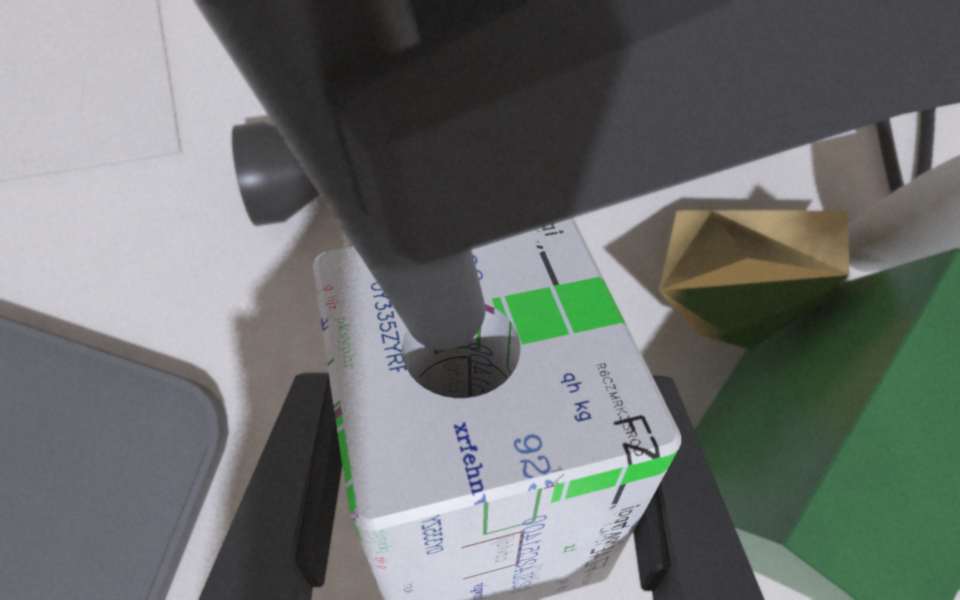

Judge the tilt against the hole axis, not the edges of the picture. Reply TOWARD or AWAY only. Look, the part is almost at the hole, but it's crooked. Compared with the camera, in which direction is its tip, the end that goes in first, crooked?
AWAY
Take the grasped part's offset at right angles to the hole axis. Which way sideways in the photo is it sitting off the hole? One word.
left
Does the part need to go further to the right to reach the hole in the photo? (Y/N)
Y
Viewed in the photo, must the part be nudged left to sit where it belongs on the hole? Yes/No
No
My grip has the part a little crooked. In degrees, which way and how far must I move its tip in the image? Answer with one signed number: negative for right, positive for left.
9°
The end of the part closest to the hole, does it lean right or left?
It leans right.
